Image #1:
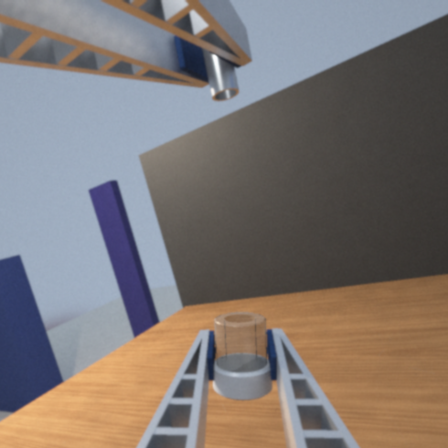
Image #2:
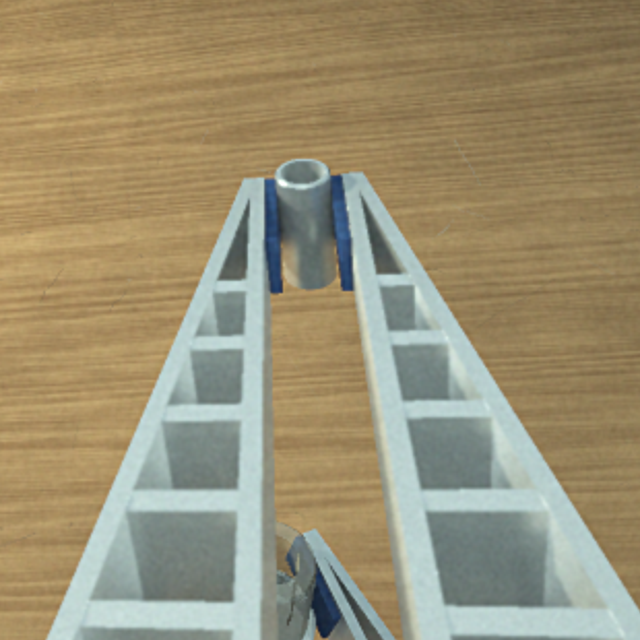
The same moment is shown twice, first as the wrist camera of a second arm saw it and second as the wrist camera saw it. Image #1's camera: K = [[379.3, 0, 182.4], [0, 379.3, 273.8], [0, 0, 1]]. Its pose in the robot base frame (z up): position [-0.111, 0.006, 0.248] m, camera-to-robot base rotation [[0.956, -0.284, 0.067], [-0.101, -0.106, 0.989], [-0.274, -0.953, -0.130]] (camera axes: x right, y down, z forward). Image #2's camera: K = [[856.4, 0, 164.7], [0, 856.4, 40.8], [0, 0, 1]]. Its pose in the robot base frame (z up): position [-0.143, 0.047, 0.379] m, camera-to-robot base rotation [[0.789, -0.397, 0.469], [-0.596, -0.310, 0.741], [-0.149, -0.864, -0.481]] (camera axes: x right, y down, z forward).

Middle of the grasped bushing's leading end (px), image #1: [225, 94]
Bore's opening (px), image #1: [239, 318]
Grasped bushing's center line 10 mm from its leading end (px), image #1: [219, 61]
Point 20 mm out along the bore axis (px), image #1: [237, 257]
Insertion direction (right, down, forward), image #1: [0.06, 0.99, 0.14]
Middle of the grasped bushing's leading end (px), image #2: [310, 272]
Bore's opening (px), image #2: [272, 558]
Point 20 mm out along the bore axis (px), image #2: [282, 483]
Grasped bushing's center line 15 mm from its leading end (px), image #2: [303, 190]
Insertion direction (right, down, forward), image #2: [-0.04, 0.92, 0.39]
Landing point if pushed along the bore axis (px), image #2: [271, 570]
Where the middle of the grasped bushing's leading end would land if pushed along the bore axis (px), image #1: [235, 320]
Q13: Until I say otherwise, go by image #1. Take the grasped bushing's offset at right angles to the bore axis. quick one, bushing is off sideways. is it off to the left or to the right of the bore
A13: to the left
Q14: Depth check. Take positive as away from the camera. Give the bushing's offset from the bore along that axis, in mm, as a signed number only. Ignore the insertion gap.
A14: -2.0
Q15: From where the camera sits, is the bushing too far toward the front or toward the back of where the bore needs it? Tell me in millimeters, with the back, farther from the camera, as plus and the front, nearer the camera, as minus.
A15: -2.0 mm
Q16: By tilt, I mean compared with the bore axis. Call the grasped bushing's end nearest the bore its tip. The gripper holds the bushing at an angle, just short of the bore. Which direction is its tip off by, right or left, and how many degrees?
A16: Right, 8.6 degrees
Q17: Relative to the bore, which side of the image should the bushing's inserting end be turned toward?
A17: Left
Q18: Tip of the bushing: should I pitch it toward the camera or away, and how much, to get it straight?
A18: Away, 4.7°
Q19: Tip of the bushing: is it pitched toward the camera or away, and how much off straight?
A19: Toward, 4.7°
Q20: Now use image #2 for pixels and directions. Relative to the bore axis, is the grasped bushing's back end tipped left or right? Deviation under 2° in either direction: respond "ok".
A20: Left
